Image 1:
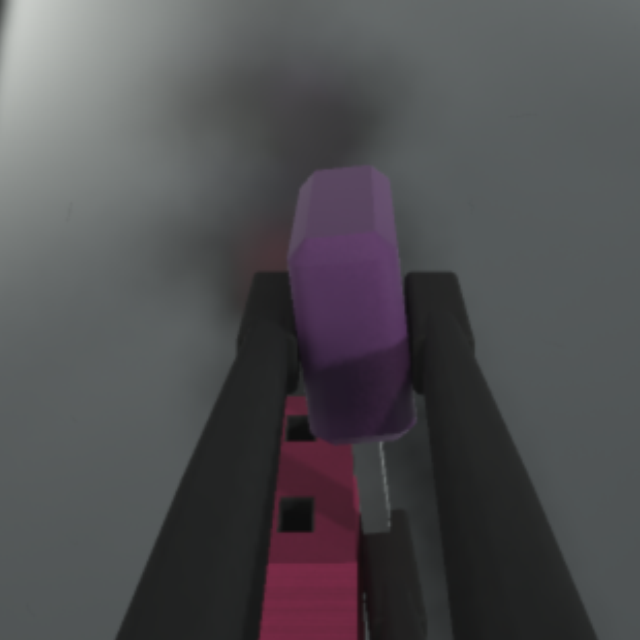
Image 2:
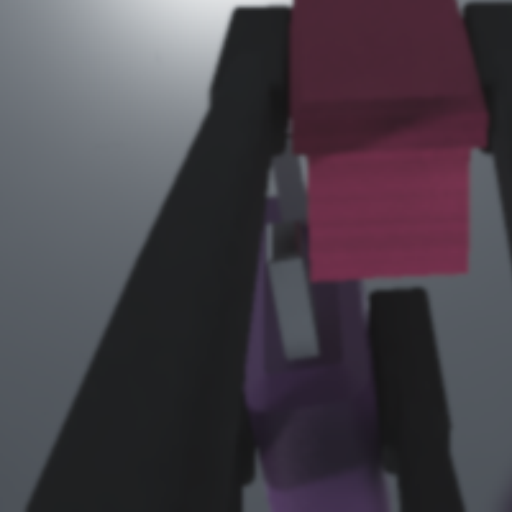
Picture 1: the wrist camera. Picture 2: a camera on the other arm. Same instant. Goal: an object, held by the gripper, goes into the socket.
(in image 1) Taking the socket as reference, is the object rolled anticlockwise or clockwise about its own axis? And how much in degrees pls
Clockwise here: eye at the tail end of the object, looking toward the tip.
clockwise, 1°
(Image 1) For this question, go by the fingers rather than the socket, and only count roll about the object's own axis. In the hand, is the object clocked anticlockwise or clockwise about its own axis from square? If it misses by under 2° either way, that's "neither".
neither
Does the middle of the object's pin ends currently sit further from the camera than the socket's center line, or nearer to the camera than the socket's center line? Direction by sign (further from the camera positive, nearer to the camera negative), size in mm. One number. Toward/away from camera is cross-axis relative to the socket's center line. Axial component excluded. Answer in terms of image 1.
-2.4
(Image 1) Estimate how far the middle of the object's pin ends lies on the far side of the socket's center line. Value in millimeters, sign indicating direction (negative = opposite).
-2.4
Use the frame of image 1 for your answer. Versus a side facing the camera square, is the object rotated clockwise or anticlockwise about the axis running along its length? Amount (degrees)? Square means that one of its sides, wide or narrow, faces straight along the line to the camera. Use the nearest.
clockwise, 3°
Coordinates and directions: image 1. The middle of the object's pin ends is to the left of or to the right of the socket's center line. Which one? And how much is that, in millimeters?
right, 12.6 mm
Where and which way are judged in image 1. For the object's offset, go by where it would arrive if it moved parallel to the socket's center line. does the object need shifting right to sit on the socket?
no
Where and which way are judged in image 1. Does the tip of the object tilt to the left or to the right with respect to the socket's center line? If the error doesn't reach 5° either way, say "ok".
right
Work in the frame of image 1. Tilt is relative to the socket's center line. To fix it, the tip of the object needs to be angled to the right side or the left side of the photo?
It needs to be angled to the left side.
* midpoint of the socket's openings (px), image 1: (298, 468)
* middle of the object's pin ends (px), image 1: (374, 474)
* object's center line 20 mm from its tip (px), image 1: (361, 362)
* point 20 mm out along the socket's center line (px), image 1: (296, 358)
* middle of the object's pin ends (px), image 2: (282, 175)
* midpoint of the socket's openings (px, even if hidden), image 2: (377, 155)
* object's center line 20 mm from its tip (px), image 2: (304, 295)
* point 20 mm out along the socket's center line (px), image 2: (379, 277)
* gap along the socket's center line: 0.5 mm
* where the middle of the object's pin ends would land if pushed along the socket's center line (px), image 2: (282, 172)
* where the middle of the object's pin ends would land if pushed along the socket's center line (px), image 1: (374, 477)
